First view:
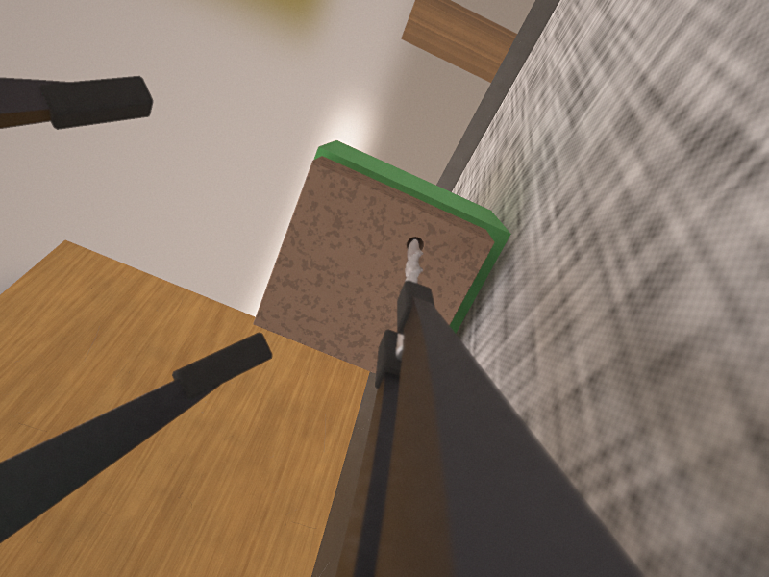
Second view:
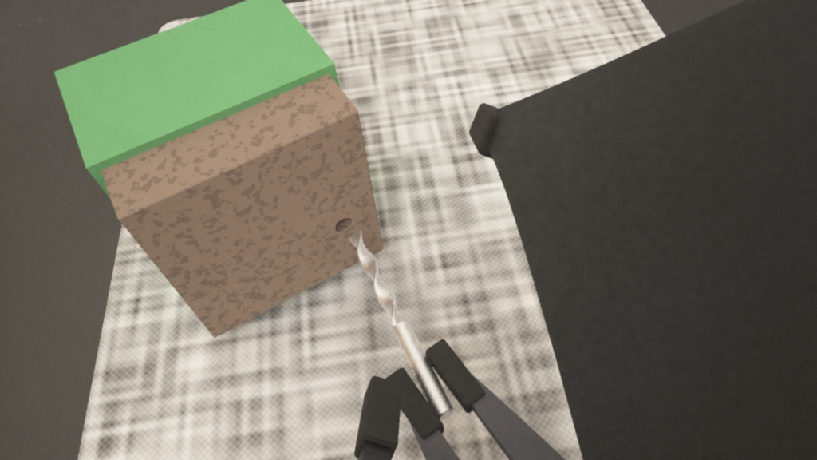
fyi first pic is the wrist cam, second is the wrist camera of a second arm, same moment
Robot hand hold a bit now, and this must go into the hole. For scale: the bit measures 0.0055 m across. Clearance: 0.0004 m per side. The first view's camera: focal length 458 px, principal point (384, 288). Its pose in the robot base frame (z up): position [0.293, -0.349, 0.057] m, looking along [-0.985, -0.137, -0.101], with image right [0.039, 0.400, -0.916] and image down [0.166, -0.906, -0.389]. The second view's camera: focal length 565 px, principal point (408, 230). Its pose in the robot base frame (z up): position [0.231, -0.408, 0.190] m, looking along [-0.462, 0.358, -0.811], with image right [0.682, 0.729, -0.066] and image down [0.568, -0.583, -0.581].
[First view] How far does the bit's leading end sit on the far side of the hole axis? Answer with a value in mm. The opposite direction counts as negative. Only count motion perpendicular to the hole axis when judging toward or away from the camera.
-1.3
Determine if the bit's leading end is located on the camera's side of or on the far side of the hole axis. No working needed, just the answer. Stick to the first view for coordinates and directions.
camera's side
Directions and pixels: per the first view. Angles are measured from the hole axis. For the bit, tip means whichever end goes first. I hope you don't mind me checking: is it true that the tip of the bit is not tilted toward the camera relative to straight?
No
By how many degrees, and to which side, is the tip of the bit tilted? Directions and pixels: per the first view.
3° to the right
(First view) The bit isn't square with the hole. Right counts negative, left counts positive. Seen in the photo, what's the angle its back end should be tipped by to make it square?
-3°
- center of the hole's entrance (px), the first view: (415, 245)
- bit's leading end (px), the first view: (415, 246)
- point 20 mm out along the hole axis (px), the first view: (416, 261)
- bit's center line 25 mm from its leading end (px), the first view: (413, 276)
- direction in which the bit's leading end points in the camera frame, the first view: [0.09, -0.44, 0.89]
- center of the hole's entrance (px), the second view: (344, 225)
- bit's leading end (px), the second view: (355, 235)
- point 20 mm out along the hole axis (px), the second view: (371, 266)
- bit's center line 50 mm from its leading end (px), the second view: (419, 362)
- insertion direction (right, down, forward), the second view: [-0.51, -0.68, 0.53]
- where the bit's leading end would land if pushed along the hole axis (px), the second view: (346, 222)
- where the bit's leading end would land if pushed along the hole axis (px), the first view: (415, 241)
